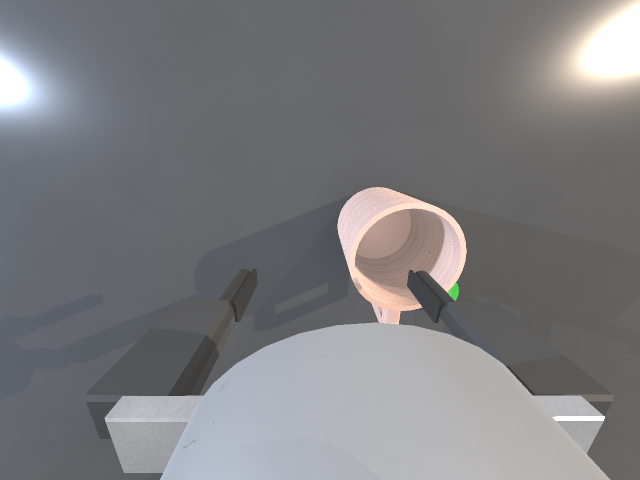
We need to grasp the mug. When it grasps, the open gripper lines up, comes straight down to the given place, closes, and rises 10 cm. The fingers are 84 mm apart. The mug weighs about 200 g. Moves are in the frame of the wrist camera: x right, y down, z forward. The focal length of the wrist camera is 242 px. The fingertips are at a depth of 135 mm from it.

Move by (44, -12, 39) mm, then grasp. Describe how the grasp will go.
It's held firmly, and lifts cleanly.

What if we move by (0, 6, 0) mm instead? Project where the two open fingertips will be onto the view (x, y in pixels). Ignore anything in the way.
(257, 287) and (407, 288)

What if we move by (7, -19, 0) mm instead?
(269, 241) and (420, 243)

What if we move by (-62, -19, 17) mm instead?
(165, 241) and (299, 243)

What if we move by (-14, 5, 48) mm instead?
(254, 273) and (365, 274)
